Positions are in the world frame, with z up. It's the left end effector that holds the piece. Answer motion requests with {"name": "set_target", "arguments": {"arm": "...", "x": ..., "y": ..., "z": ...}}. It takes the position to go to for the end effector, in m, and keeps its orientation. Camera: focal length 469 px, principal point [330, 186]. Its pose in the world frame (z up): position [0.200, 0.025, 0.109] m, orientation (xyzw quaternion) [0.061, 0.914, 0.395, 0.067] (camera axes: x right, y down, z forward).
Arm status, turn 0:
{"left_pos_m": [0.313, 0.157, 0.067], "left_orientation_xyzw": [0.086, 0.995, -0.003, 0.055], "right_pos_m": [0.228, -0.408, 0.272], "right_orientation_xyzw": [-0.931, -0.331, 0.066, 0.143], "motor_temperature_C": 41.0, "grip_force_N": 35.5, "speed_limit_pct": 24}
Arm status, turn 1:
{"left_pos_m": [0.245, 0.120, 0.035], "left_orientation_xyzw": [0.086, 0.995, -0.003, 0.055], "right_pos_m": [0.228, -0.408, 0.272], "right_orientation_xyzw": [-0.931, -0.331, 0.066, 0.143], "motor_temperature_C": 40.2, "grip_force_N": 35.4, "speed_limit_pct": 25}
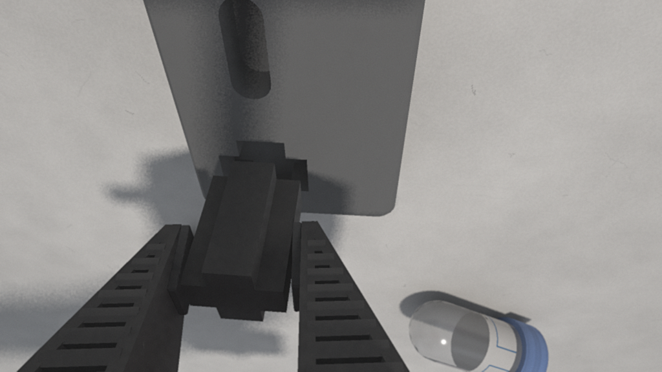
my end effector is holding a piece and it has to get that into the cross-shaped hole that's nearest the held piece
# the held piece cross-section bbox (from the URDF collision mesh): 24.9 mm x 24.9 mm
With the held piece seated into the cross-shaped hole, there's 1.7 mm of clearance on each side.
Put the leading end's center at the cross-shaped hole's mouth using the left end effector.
{"name": "set_target", "arguments": {"arm": "left", "x": 0.248, "y": 0.128, "z": 0.020}}
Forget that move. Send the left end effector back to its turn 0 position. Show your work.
Now at [0.245, 0.120, 0.035]
Move by [0.068, 0.037, 0.032]
x: 0.245 + 0.068 = 0.313
y: 0.120 + 0.037 = 0.157
z: 0.035 + 0.032 = 0.067
Answer: {"name": "set_target", "arguments": {"arm": "left", "x": 0.313, "y": 0.157, "z": 0.067}}
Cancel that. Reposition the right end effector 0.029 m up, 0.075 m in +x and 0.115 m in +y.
{"name": "set_target", "arguments": {"arm": "right", "x": 0.303, "y": -0.293, "z": 0.301}}
